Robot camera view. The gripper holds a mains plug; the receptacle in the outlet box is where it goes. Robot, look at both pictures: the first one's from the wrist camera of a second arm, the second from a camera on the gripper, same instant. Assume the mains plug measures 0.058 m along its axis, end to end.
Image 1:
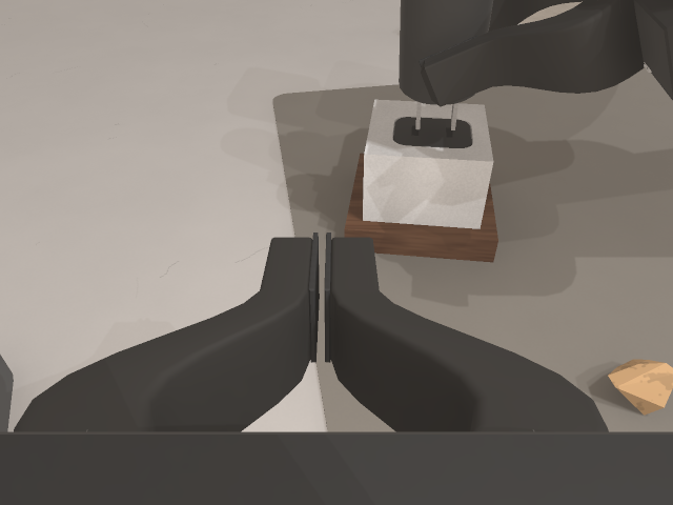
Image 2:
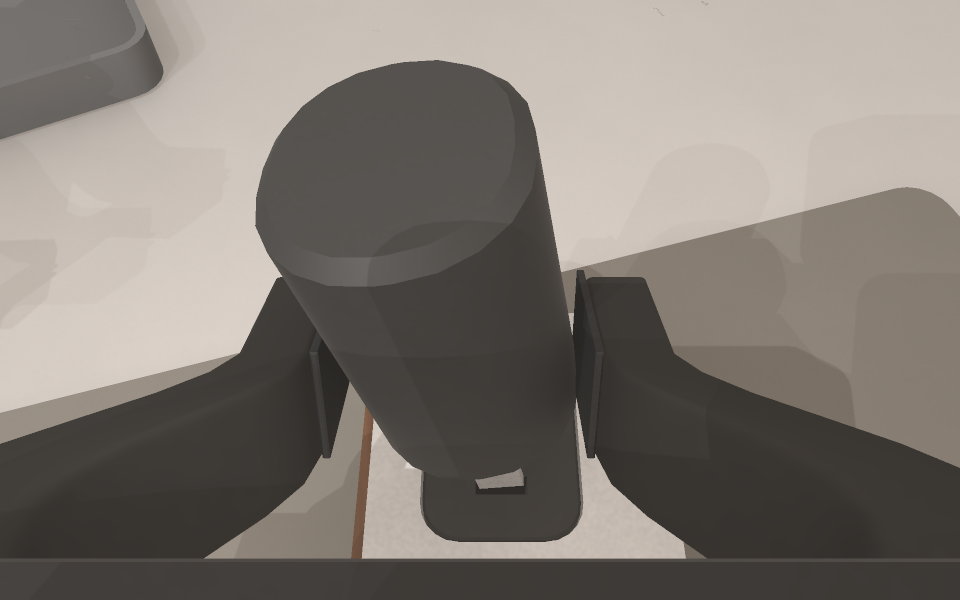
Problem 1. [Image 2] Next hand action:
Tilt the mains plug's back end 11 deg right, pivoting on its tip. Move the mains plug 0.08 cm away from the camera. Then guide it straight in.
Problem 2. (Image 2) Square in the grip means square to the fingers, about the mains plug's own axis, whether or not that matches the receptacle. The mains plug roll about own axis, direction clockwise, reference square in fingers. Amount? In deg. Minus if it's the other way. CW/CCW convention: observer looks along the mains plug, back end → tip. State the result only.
0
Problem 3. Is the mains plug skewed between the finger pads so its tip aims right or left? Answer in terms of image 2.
right
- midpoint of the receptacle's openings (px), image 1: [432, 131]
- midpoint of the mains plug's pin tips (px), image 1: [435, 125]
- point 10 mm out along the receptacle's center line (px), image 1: [435, 106]
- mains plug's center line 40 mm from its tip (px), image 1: [444, 21]
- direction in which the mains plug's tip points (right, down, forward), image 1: [0.07, 0.63, 0.77]
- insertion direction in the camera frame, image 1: [0.01, 0.76, 0.65]
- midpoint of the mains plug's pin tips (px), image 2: [501, 442]
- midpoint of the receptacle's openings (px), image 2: [500, 444]
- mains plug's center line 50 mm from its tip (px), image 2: [413, 214]
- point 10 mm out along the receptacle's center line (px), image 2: [502, 414]
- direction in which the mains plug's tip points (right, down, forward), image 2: [0.19, 0.58, 0.79]
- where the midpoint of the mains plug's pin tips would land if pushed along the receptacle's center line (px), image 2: [501, 449]
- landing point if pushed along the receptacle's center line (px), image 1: [434, 131]
